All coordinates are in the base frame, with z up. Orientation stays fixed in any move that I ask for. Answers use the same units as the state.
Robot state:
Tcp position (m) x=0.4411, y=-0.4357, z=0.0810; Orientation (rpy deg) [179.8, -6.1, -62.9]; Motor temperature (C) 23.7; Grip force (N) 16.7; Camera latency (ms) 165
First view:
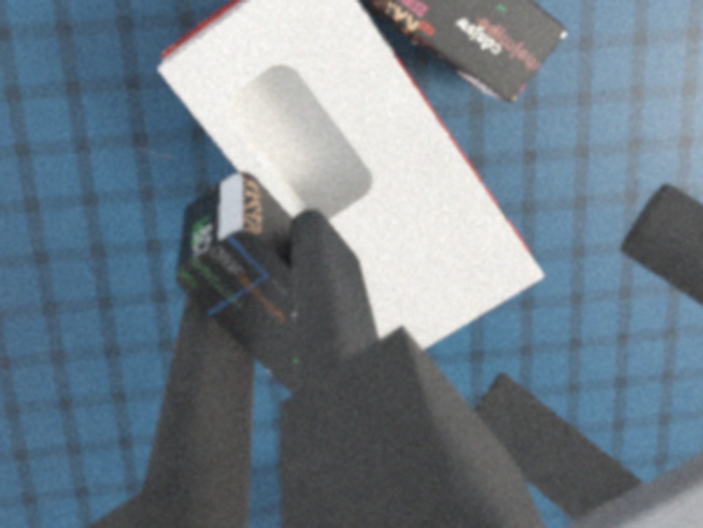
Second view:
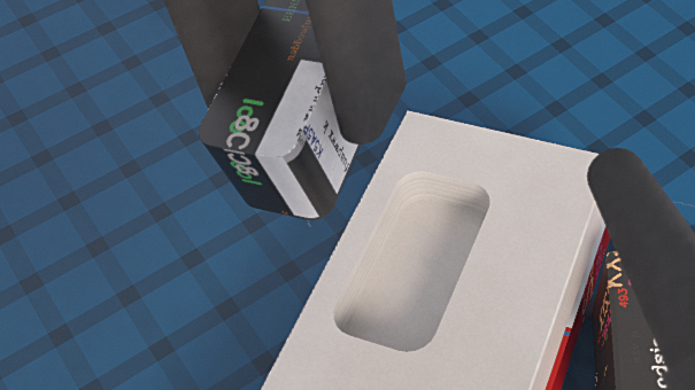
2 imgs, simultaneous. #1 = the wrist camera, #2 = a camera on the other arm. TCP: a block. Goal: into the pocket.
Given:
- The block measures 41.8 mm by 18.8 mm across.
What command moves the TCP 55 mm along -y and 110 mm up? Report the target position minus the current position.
x=0.0000, y=-0.0550, z=0.1100
